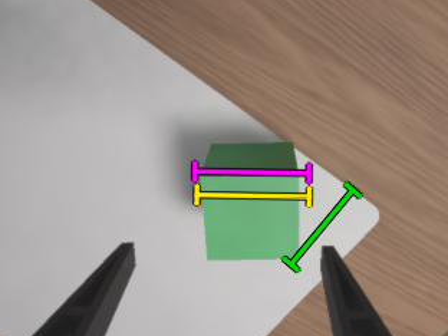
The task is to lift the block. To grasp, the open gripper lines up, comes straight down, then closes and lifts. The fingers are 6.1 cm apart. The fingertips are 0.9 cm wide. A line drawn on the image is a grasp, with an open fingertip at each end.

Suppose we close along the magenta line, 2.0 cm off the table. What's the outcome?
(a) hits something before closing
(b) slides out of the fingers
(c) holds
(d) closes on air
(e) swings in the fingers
c
